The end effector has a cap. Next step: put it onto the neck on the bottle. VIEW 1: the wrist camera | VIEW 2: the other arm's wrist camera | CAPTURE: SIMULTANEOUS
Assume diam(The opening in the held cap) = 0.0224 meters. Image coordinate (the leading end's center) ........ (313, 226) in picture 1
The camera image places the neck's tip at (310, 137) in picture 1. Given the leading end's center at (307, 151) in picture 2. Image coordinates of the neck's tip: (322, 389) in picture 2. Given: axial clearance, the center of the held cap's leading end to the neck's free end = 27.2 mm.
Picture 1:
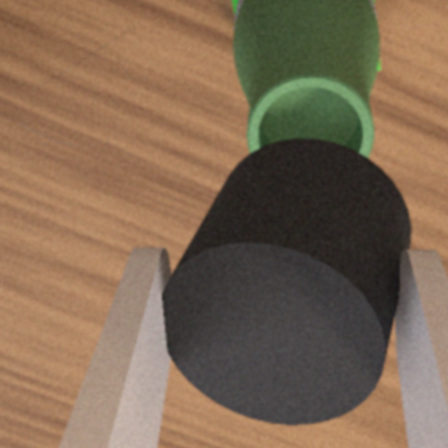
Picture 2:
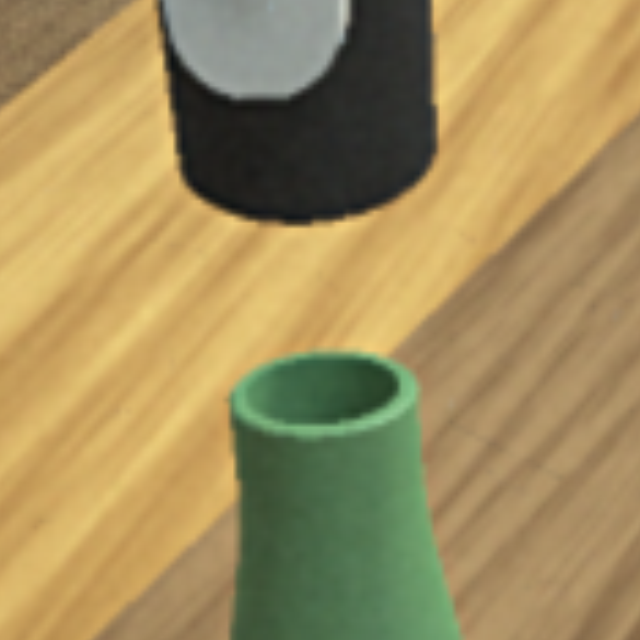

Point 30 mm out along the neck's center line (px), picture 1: (314, 233)
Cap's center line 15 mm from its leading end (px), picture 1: (288, 291)
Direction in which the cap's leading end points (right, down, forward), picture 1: [0.24, -0.60, 0.76]
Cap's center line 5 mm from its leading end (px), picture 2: (303, 109)
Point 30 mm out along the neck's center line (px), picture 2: (299, 125)
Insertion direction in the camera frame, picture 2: [0.07, 0.89, 0.44]
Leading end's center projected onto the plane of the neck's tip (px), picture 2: (327, 389)
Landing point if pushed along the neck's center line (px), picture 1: (309, 140)
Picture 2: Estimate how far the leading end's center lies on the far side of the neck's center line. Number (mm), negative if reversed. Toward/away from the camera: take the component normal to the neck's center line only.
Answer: -0.2
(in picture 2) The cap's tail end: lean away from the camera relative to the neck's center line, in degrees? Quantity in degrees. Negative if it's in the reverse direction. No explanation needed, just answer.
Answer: -13
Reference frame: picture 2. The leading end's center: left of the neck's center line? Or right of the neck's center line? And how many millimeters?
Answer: 0.6 mm right
